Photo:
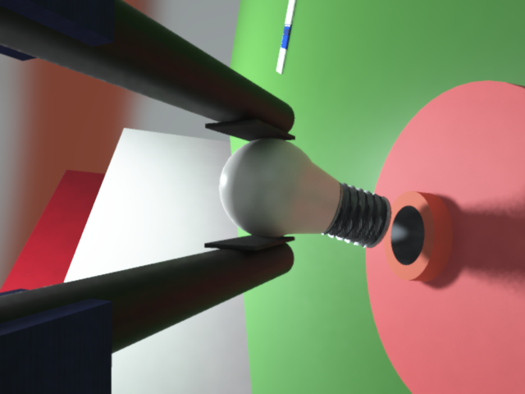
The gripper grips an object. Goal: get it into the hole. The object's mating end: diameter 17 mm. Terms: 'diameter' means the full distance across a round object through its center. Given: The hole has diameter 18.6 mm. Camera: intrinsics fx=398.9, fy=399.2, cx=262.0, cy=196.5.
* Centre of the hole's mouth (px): (406, 235)
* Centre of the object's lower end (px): (376, 222)
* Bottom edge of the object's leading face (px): (370, 246)
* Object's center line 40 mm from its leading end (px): (254, 183)
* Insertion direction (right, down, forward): [0.97, 0.10, 0.20]
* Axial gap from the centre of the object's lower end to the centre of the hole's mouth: 10 mm
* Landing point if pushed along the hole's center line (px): (406, 225)
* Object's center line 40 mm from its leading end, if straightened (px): (248, 210)
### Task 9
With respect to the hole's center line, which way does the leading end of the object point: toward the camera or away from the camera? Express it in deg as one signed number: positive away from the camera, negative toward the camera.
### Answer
0
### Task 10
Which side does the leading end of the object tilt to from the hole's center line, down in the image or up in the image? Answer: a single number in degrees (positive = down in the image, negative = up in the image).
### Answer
11
